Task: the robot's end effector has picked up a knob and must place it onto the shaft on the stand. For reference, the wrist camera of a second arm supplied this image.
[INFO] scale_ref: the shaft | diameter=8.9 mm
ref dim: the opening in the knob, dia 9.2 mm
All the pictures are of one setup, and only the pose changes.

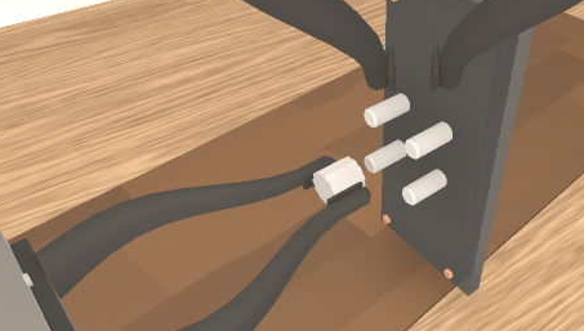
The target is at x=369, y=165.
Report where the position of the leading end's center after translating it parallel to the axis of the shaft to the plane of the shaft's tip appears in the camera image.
x=369, y=165
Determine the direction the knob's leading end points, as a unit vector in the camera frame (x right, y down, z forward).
[0.76, -0.42, 0.50]

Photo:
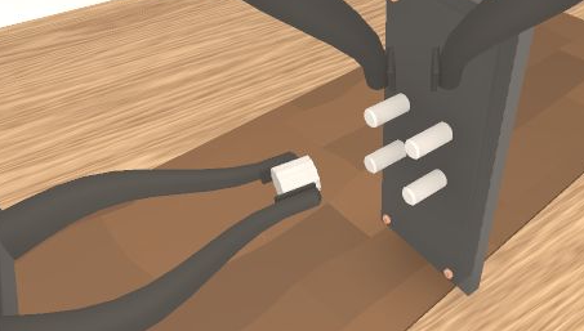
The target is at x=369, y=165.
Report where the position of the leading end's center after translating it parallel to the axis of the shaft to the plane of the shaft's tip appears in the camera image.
x=355, y=151
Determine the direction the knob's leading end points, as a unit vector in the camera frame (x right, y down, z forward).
[0.87, -0.34, 0.35]

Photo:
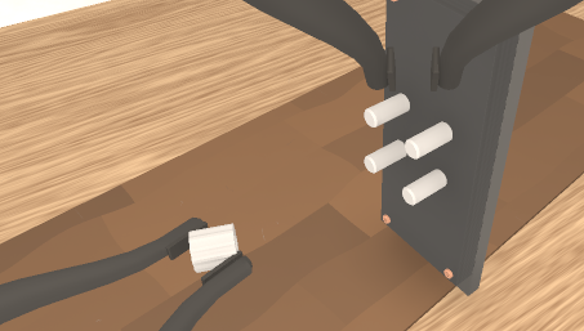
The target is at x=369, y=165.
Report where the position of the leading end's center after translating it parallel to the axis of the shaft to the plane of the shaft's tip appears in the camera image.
x=368, y=172
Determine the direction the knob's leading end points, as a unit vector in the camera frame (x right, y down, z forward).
[0.96, -0.16, 0.21]

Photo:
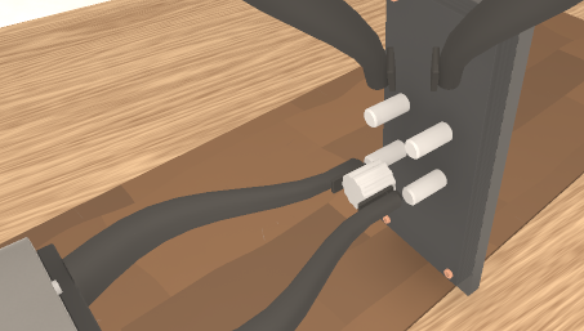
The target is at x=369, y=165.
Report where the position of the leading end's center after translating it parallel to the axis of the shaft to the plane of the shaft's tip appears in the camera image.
x=387, y=174
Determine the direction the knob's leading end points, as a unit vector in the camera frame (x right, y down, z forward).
[0.78, -0.40, 0.49]

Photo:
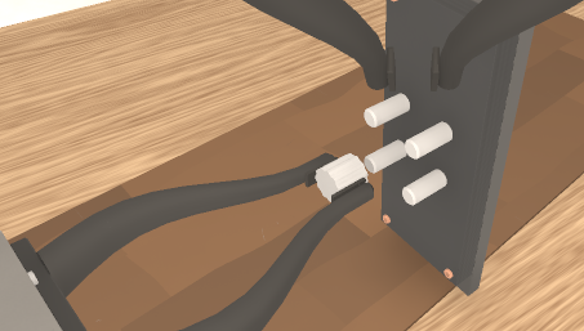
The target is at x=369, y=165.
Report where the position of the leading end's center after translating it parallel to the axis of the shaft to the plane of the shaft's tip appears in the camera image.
x=367, y=164
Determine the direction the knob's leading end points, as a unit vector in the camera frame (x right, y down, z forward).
[0.72, -0.42, 0.56]
